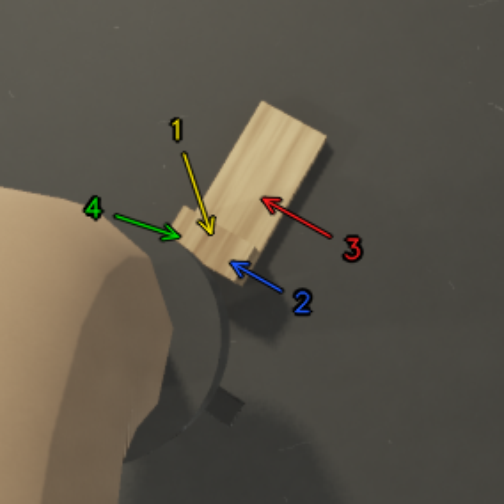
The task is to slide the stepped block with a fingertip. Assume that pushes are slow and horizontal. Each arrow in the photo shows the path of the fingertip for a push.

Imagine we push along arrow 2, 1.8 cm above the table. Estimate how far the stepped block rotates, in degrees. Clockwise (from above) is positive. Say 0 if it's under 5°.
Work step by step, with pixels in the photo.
The push goes from [281, 290] to [232, 263].
In the photo, it goes mostly left.
The center of mass is at [236, 213].
The push's line passes below the center of mass.
Pushing left, below the center of mass, turns it clockwise.
Answer: 19
